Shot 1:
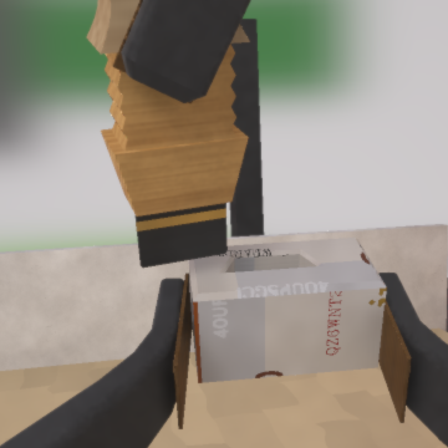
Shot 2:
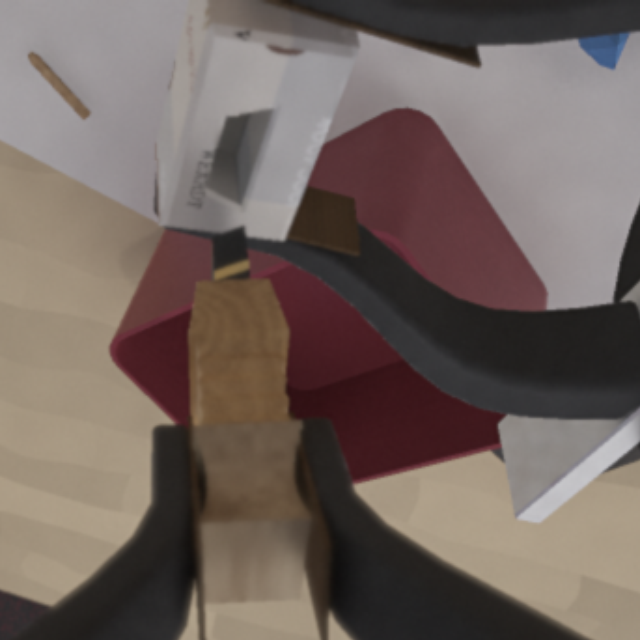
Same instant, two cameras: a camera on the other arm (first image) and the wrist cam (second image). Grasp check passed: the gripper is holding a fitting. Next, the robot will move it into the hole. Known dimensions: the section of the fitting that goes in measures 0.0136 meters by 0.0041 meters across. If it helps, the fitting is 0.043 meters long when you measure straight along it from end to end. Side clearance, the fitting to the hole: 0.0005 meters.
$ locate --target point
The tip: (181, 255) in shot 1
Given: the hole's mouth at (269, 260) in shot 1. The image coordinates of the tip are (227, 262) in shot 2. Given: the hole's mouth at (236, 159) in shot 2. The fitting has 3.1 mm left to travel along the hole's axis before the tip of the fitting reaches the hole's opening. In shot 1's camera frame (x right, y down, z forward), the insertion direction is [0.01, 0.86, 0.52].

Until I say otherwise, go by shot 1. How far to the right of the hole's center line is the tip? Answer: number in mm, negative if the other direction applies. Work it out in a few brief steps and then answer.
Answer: Tip at (181, 255), hole at (269, 260)
Gap along the axis ≈ 3.1 mm
Pushed straight in, it lands at (182, 272)
Its miss has a component of 87.2 px left
Scale that way ≈ 6.32 px/mm
Offset = 87.2 / 6.32 = 13.8 mm
Final answer: -13.8
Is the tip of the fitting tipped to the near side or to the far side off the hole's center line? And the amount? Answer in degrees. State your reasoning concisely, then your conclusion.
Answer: If it were straight, the fitting would be seen about 63° from end-on
It's seen about 63° from end-on
Its rear end leans 63 - 63 = 0°
Final answer: 0 degrees
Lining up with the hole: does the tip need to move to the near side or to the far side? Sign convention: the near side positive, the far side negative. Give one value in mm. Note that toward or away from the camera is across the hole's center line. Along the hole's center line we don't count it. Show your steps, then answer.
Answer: Shot 1: tip at (181, 255), hole at (269, 260)
Shot 2: tip at (227, 262), hole at (236, 159)
Let g be the gap along the axis, d the offset away from shot 1's camera, and s the offset to the right in shot 1
s ≈ -13.8 mm
In shot 1 it looks 0.7 mm out along the axis: 0.88 g + 0.47 d + 0.03 s = 0.7
In shot 2 it looks -2.4 mm across the axis (right is positive): -0.92 d + 0.39 s = -2.4
Solving: g = 3.0 mm, d = -3.2 mm
Final answer: -3.2
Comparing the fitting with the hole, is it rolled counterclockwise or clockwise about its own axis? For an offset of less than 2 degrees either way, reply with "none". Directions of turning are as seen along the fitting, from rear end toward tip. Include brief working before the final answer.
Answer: Across its tip, its midline runs from (141, 262) to (219, 248)
Matched to the hole, that would run from (140, 258) to (221, 252)
So it's rolled about 13° counterclockwise
Final answer: Counterclockwise
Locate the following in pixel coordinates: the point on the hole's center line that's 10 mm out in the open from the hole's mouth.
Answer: (269, 202)
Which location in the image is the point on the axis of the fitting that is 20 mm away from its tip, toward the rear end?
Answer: (172, 126)
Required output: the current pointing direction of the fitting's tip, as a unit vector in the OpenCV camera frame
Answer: [0.01, 0.86, 0.52]
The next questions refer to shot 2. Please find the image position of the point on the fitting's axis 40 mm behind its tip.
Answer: (250, 538)
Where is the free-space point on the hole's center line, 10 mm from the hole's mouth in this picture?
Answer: (242, 220)
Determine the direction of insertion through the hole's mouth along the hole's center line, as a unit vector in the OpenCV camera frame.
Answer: [-0.05, -0.84, 0.54]
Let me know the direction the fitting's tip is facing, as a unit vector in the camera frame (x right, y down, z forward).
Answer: [-0.05, -0.84, 0.54]
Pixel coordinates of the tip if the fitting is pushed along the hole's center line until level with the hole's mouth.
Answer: (226, 244)
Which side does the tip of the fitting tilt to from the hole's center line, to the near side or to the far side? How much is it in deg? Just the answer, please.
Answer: 0 degrees
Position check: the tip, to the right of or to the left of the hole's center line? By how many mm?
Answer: Left, 2.2 mm
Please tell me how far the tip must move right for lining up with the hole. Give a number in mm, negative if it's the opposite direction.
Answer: 2.2
